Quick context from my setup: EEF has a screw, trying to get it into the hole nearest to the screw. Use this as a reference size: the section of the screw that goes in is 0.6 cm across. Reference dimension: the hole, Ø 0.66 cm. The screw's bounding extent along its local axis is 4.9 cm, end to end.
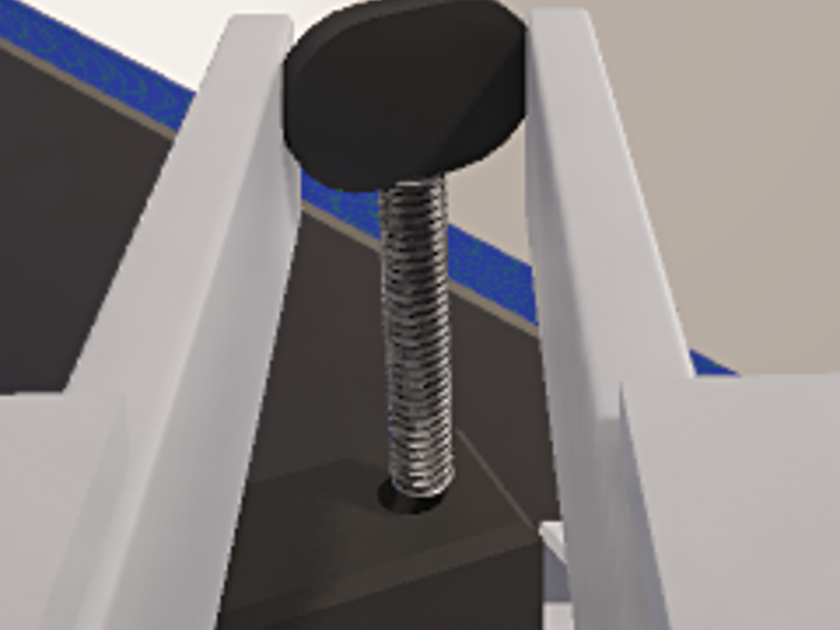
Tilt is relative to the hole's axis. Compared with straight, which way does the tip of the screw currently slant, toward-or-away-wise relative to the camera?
Away from the camera
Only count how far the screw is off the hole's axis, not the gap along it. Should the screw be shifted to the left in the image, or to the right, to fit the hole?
It should be shifted to the left.
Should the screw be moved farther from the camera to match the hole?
Yes
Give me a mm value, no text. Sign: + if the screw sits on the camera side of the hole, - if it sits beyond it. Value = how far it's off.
3
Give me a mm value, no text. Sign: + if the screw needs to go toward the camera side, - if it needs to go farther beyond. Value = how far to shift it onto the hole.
-3
